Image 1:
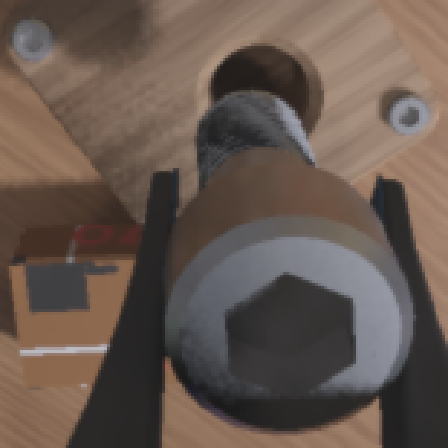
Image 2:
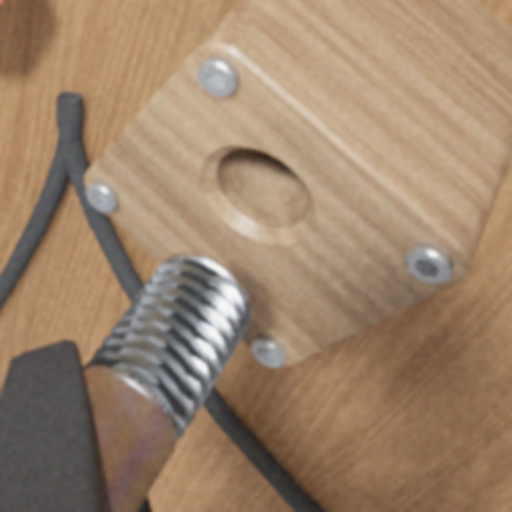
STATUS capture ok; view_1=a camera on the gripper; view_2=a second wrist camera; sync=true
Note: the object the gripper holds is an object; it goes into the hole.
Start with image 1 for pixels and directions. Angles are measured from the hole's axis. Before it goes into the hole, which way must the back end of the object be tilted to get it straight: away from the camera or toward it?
The back end must be tilted 2° toward the camera.
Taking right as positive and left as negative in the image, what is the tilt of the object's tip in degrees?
-2°
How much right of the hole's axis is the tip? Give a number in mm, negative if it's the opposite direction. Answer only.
-2.2
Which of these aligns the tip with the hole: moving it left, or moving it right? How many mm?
right, 2.2 mm
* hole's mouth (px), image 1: (259, 98)
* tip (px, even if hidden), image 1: (249, 141)
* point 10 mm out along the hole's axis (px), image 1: (261, 116)
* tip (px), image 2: (206, 292)
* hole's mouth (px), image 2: (256, 196)
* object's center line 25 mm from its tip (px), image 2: (121, 417)
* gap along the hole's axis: 20.7 mm
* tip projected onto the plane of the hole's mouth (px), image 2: (262, 206)
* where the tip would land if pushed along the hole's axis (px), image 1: (245, 100)
